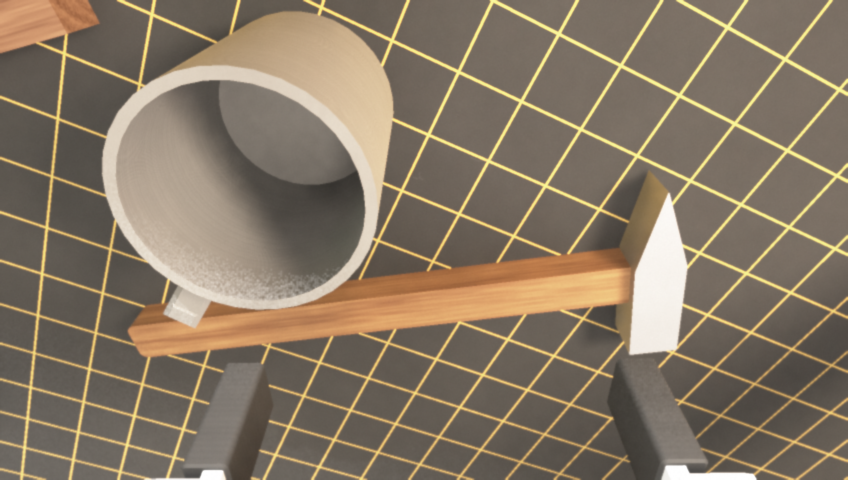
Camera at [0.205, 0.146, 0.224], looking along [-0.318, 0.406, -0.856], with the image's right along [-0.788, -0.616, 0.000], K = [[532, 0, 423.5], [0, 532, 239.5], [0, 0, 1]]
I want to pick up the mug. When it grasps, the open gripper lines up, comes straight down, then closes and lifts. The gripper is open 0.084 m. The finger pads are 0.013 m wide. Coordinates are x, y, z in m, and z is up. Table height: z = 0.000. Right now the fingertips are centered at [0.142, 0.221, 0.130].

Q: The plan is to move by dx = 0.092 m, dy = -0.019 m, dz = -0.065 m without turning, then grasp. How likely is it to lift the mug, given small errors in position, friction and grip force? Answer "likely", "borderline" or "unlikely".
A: unlikely

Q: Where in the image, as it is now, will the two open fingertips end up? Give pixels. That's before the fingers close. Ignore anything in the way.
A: [75, 29] and [372, 25]

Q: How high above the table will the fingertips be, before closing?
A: 0.065 m
